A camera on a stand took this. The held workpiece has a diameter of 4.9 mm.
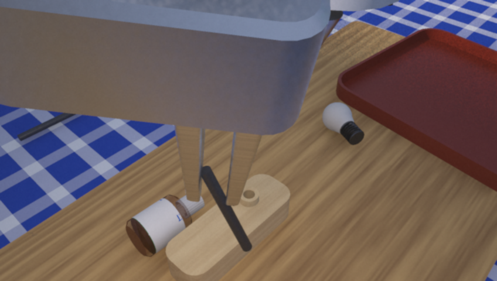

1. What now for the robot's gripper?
Swing the held workpiece's rear end 18° right, pivoting on its bottom. Shift the held workpiece 1.0 mm right and 42.4 mm away from the camera. Then push it straight in.
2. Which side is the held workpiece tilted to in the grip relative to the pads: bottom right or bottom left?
Right
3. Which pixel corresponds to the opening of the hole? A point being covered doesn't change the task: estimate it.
(249, 193)
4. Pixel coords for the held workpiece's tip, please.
(247, 247)
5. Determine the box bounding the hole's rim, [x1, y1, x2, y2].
[243, 189, 254, 198]
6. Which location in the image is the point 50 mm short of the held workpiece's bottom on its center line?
(207, 174)
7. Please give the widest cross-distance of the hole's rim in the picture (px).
12 px
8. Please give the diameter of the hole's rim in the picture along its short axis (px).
9 px
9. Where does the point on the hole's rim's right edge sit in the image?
(254, 193)
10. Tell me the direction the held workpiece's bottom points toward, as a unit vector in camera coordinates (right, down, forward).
[0.32, 0.71, 0.63]
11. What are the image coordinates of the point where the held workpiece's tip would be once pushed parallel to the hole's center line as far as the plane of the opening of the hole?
(247, 260)
